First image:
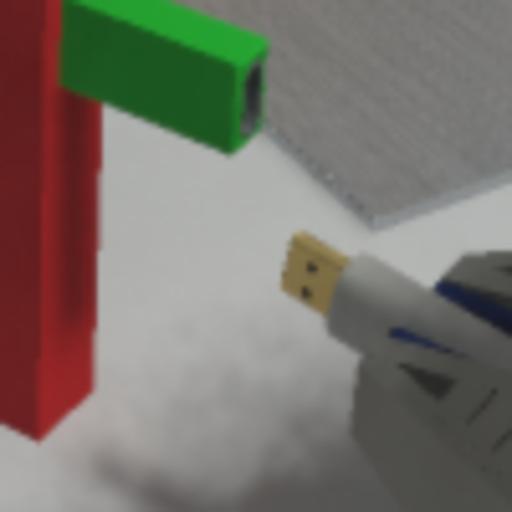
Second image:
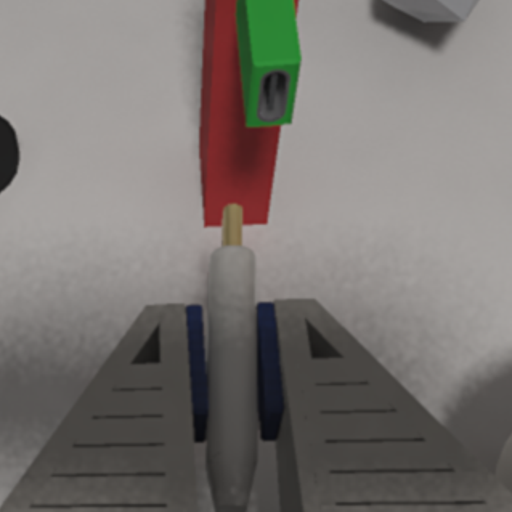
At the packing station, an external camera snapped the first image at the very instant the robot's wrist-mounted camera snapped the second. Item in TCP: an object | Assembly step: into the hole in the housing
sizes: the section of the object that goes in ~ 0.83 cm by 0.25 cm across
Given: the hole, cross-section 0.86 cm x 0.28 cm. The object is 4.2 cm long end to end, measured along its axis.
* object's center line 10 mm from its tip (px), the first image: (369, 307)
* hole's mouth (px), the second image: (273, 96)
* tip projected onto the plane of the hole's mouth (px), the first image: (218, 228)
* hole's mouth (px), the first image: (252, 99)
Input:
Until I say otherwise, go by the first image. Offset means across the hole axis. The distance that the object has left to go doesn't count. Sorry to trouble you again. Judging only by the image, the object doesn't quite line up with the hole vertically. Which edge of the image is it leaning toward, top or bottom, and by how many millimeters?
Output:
Bottom, 14.0 mm
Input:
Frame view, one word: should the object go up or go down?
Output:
up
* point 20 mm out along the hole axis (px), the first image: (421, 166)
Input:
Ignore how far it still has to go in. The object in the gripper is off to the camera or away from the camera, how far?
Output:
Away from the camera, 5.3 mm.
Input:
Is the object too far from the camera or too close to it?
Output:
Too far from the camera, by 5.3 mm.
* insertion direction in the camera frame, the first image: [-0.77, -0.36, 0.52]
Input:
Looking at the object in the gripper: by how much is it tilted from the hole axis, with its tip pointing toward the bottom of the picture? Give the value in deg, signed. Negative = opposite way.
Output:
-7
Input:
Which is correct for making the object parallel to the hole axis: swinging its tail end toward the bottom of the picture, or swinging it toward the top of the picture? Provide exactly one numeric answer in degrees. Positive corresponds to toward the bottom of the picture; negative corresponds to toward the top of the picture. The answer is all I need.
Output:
-7
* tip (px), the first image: (290, 259)
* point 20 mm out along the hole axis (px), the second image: (287, 218)
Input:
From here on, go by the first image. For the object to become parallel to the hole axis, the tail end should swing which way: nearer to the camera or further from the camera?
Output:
nearer
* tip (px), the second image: (231, 218)
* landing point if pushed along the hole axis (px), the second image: (227, 169)
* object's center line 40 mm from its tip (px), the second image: (230, 496)
